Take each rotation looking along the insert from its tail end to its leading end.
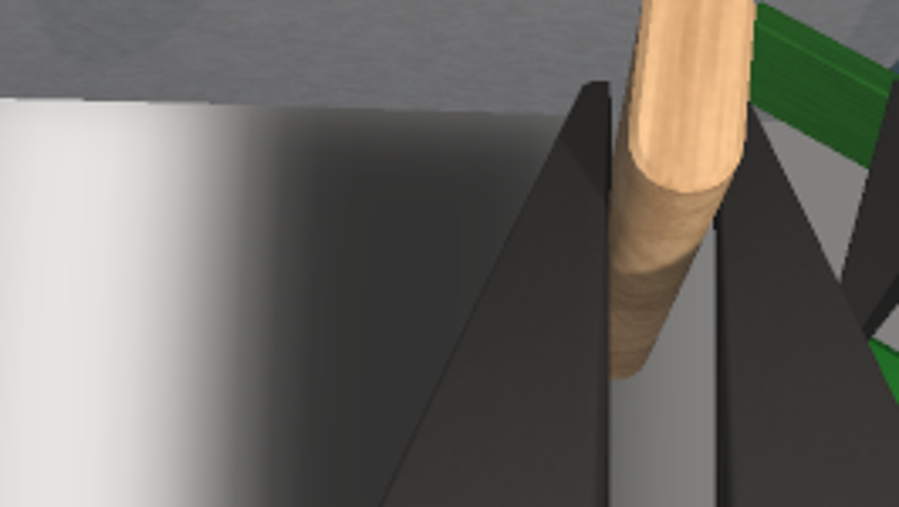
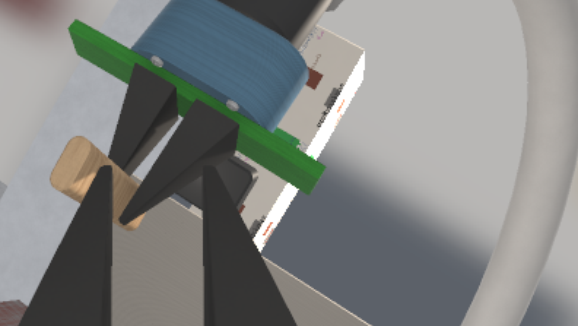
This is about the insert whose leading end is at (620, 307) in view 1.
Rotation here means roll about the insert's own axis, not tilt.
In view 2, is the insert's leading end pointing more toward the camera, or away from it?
Toward
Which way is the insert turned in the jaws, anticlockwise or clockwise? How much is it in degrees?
Clockwise, 6°
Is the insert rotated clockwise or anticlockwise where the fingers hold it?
Clockwise
